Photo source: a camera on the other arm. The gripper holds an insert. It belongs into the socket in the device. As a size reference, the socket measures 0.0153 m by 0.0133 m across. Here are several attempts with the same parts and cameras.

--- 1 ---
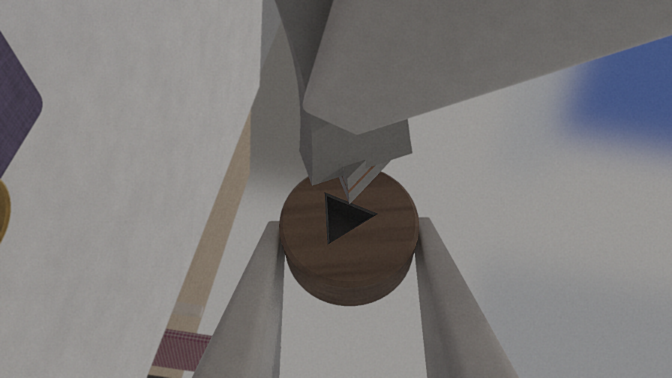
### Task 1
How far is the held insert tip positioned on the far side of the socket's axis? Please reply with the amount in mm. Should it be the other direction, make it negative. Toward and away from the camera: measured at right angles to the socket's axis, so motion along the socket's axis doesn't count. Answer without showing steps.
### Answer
-5
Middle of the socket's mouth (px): (343, 216)
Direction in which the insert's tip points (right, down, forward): [0.06, 0.52, 0.85]

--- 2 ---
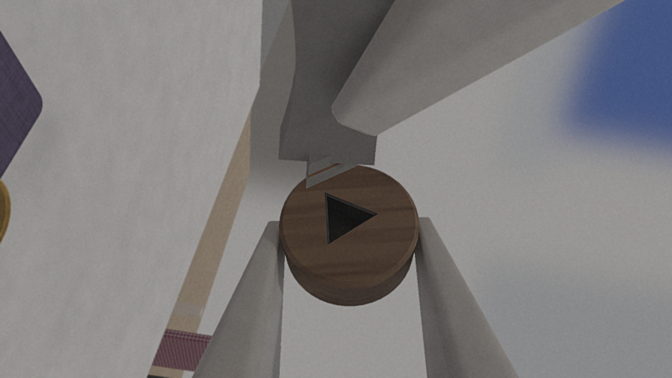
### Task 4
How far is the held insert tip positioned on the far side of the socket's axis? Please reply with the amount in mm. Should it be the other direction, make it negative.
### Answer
+3
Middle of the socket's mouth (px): (343, 216)
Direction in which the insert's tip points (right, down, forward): [-0.14, 0.51, 0.85]

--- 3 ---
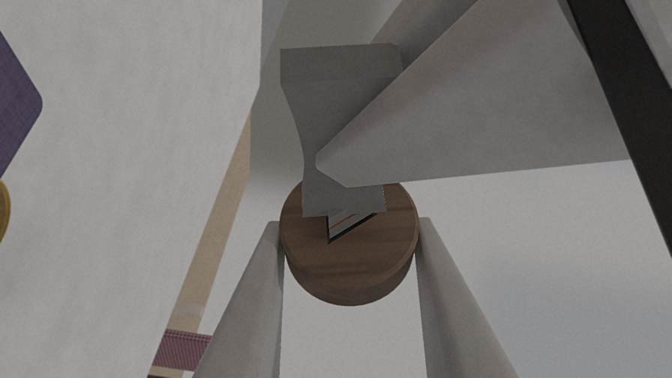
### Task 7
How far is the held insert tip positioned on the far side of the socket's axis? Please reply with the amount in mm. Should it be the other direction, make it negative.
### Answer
0
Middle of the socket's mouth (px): (343, 216)
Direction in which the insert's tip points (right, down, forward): [0.01, 0.56, 0.83]

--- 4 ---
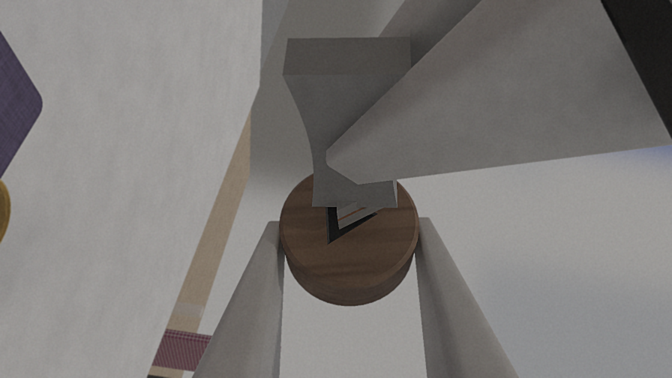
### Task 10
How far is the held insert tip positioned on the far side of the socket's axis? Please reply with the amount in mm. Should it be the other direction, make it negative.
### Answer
+1
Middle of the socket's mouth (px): (343, 216)
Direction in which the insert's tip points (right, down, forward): [0.05, 0.52, 0.85]

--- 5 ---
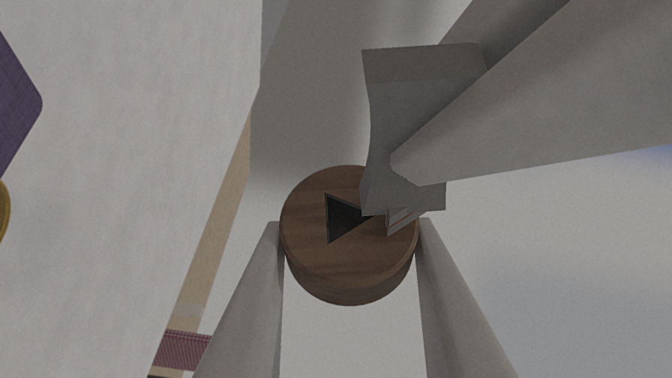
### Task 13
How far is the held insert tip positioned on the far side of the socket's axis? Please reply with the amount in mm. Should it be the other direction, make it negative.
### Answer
+2
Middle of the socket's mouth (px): (343, 216)
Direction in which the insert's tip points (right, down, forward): [0.02, 0.55, 0.83]

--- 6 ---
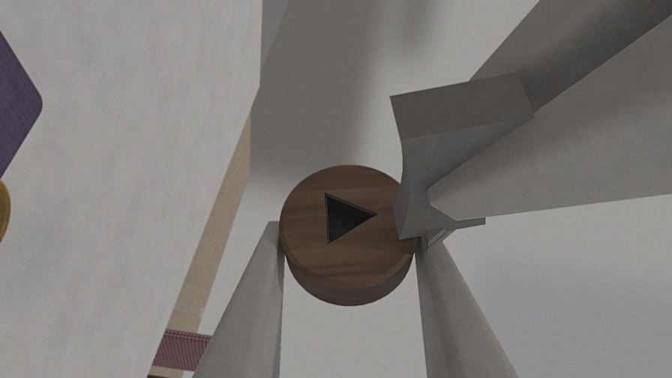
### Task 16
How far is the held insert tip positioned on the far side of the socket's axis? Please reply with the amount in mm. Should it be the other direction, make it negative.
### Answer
0
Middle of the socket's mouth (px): (343, 216)
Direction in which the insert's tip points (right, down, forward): [0.11, 0.45, 0.88]

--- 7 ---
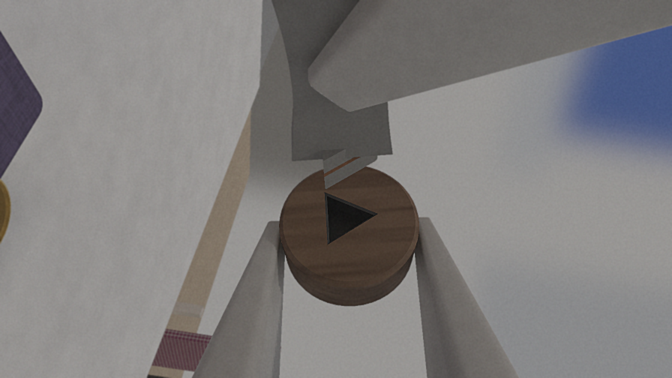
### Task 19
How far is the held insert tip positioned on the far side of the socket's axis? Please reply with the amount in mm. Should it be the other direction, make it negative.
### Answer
0
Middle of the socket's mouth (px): (343, 216)
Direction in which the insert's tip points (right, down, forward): [0.02, 0.56, 0.83]

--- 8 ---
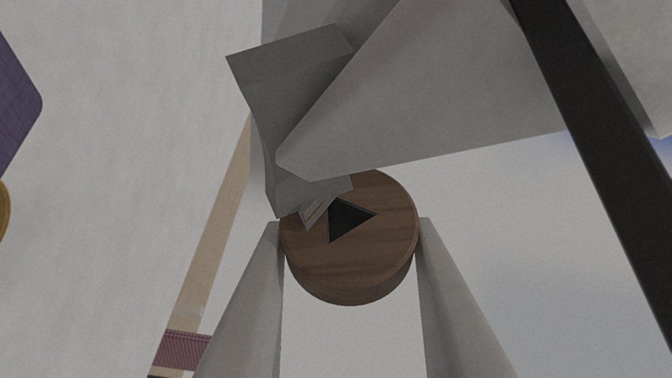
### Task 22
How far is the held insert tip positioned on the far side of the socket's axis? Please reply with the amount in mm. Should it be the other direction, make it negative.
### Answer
+4
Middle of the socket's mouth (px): (343, 216)
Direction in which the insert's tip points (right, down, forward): [0.02, 0.55, 0.84]
